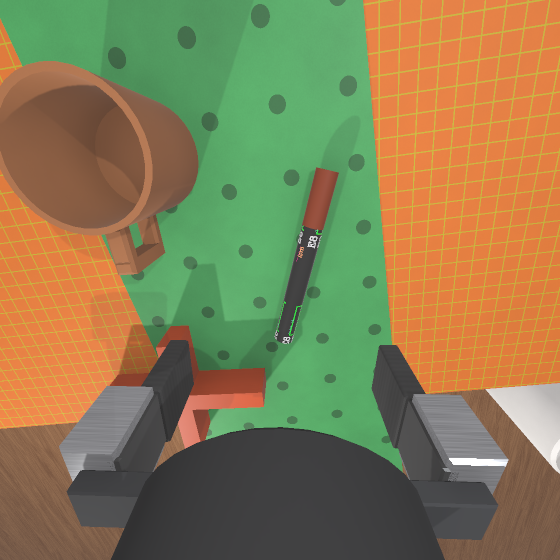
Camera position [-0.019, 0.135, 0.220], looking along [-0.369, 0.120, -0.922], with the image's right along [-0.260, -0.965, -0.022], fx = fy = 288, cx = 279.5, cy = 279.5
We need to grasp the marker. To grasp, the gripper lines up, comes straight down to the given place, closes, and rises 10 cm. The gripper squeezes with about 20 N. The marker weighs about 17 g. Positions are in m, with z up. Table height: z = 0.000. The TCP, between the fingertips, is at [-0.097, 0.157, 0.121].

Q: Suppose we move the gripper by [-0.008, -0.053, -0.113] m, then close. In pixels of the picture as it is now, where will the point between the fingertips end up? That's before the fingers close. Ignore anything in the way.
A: [353, 264]

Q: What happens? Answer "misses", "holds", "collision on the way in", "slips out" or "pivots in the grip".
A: collision on the way in
